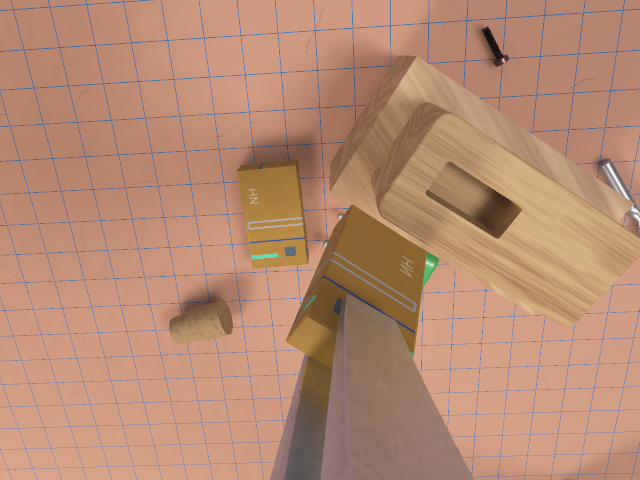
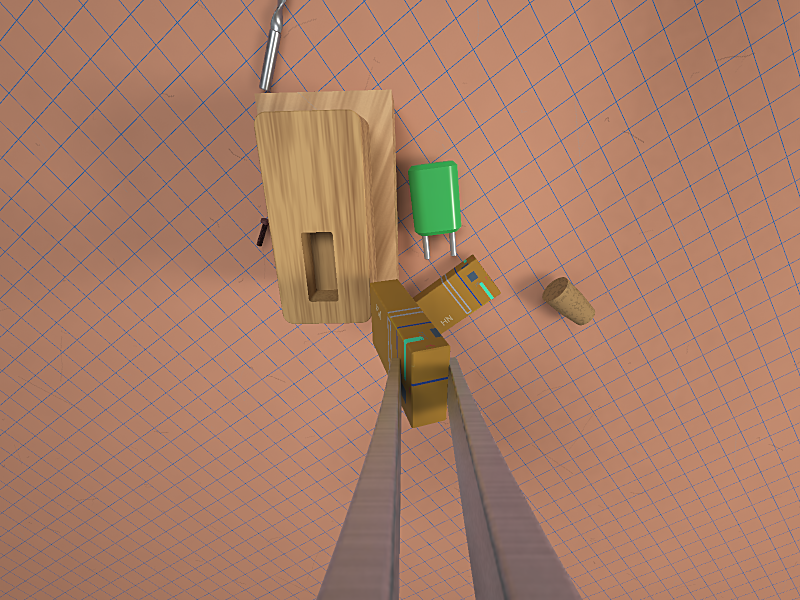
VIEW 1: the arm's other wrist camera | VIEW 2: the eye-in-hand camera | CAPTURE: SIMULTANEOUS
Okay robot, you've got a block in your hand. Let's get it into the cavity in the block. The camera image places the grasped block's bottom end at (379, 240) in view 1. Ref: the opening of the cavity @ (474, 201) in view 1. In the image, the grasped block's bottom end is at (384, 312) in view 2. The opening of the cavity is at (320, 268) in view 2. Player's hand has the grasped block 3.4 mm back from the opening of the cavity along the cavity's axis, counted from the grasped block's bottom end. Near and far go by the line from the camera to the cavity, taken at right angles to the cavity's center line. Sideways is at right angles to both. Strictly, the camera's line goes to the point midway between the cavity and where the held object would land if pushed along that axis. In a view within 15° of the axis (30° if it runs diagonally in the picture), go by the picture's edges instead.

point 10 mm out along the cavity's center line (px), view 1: (481, 209)
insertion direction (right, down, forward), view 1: [0.02, -0.36, 0.93]
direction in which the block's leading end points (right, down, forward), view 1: [0.25, -0.55, 0.80]
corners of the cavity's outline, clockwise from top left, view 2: (300, 232), (332, 231), (338, 301), (309, 301)
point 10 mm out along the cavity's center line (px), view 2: (315, 274)
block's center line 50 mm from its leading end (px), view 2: (420, 372)
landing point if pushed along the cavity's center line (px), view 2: (385, 309)
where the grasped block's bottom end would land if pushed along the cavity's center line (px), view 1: (379, 236)
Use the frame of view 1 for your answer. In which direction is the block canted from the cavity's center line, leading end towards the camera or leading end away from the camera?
towards
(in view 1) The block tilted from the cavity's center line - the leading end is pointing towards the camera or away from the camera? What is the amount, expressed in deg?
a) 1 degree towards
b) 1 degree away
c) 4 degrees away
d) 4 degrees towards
d
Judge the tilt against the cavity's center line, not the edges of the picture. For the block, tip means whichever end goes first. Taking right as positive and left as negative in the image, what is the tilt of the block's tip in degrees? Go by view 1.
18°
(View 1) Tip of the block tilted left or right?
Right
